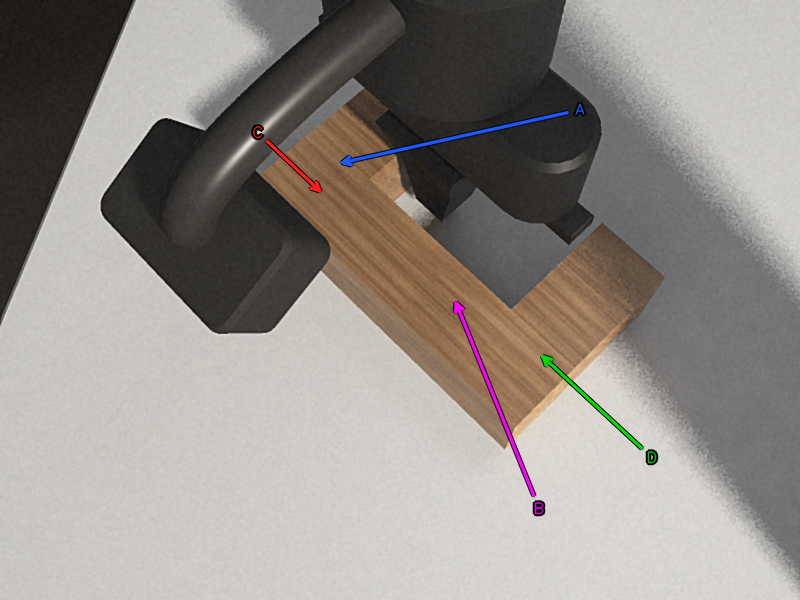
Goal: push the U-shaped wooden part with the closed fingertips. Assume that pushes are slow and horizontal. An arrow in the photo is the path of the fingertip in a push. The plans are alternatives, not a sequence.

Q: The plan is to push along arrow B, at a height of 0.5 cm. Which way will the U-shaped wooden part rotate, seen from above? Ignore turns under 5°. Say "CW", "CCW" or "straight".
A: straight

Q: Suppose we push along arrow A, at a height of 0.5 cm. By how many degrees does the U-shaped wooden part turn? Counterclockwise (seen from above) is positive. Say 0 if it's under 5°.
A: 34
